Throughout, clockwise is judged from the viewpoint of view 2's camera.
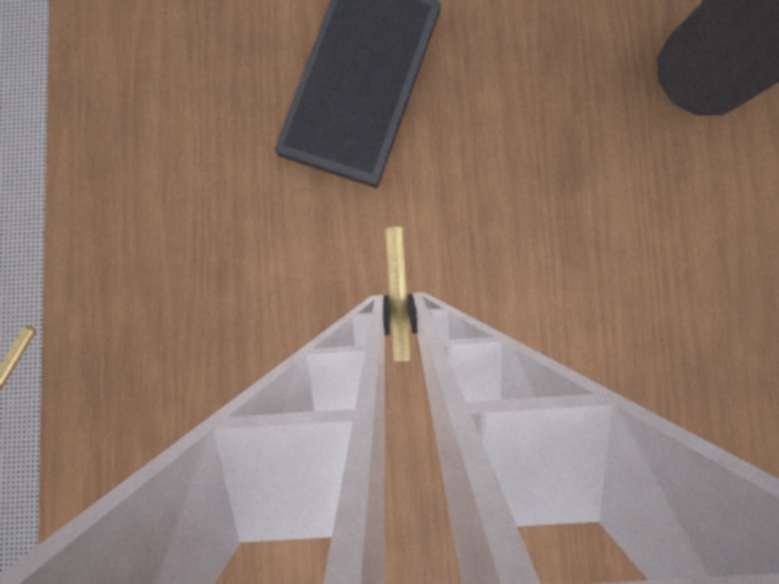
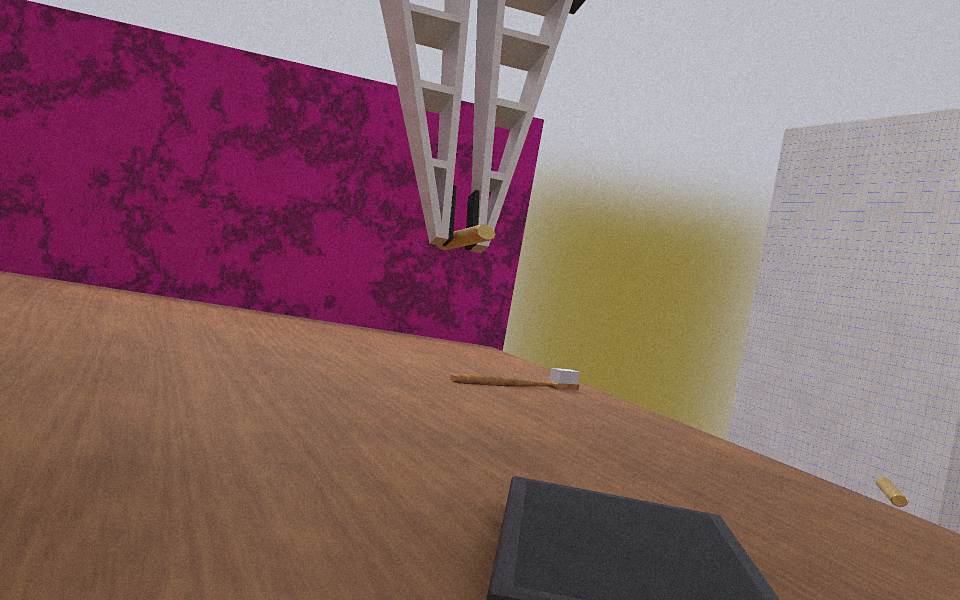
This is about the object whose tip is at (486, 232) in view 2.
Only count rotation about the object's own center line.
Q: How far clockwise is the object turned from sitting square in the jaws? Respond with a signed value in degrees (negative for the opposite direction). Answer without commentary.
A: 11.8
